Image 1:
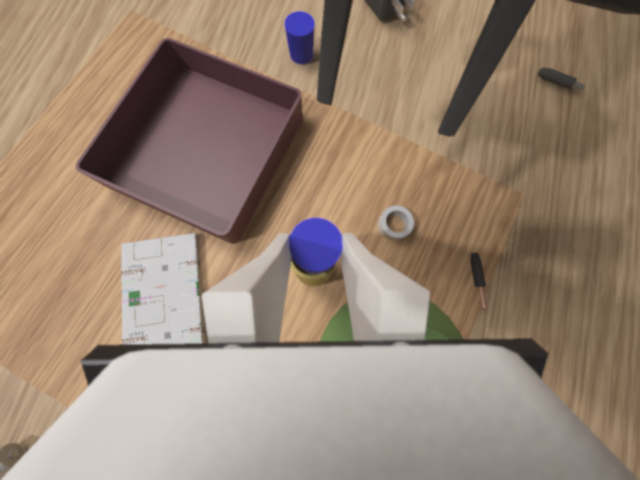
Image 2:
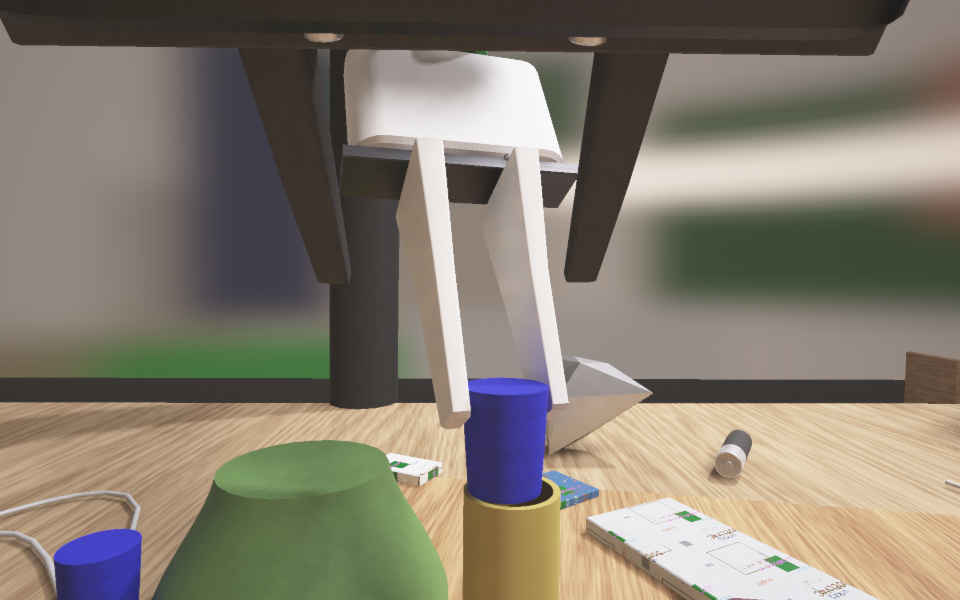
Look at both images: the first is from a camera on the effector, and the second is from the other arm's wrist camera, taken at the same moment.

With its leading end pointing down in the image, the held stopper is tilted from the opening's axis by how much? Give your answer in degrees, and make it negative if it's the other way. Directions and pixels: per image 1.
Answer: 0
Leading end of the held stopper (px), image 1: (316, 254)
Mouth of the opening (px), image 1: (312, 253)
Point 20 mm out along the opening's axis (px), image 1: (311, 247)
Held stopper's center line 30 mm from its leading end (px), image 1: (315, 245)
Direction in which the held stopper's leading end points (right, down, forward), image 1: [-0.01, 0.21, 0.98]
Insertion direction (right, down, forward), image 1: [-0.01, 0.22, 0.98]
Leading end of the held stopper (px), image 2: (504, 488)
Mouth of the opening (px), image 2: (511, 489)
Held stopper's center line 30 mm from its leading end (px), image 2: (505, 396)
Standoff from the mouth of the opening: 0.2 mm
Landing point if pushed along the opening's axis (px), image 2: (504, 489)
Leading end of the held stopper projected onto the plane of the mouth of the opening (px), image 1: (316, 254)
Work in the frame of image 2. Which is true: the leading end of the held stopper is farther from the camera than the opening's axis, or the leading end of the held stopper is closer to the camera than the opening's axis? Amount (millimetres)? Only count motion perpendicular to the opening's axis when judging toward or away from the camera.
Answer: Closer, 0.5 mm
